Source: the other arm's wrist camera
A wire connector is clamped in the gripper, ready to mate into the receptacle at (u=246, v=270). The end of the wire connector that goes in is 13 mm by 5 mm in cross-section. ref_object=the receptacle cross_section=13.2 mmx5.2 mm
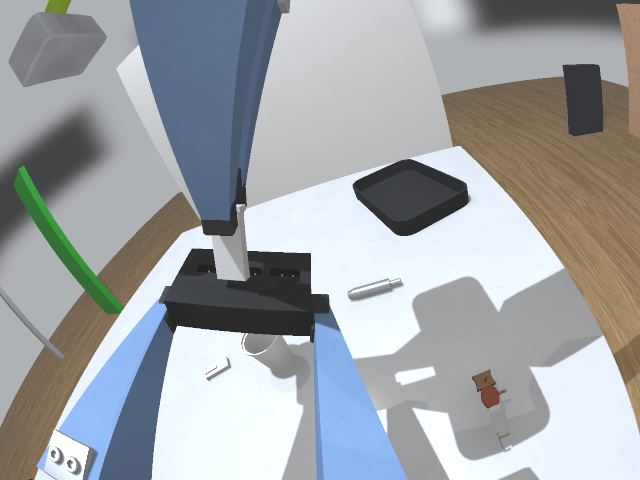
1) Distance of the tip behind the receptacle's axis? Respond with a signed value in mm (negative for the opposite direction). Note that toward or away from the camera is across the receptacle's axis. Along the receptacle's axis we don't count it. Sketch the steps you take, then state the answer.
Tip at (233, 278), receptacle at (246, 270)
Gap along the axis ≈ 4.5 mm
Pushed straight in, it lands at (235, 286)
Its miss has a component of 13.5 px toward the viewer
Scale that way ≈ 1.51 px/mm
Offset = 13.5 / 1.51 = 8.9 mm
Answer: -8.9
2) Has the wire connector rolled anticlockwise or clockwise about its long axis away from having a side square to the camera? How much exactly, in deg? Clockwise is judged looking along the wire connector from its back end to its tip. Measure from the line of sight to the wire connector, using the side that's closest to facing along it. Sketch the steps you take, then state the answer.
Across its tip, its midline runs from (220, 277) to (248, 279)
Square to the camera, that would run from (218, 280) to (249, 276)
So it's rolled about 29° clockwise
Answer: clockwise, 29°
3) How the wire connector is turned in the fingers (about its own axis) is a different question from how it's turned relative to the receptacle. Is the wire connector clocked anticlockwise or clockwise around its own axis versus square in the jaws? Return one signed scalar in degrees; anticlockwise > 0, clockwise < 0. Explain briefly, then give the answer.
Across its tip, its midline runs from (220, 277) to (248, 279)
Square in the fingers, that would run from (218, 278) to (249, 278)
So it's rolled about 10° clockwise
Answer: -10
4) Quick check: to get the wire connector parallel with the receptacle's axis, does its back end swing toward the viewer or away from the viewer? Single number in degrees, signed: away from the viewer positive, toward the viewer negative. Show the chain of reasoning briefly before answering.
Tip at (233, 278)
10 mm back along its center line: (230, 254)
If it were straight, that would be at (230, 258)
The difference has a component of 4.7 px away from the viewer
At about 1.51 px/mm, that's 4.7 / 1.51 = 3.1 mm
Its back end leans asin(3.1 / 10) = 18° that way, so its tip points toward the viewer
Answer: -18
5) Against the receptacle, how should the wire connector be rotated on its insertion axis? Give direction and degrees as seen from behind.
Anticlockwise 11°
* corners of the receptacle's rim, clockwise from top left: (233, 266), (262, 267), (260, 275), (231, 273)
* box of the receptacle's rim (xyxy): [231, 266, 262, 275]
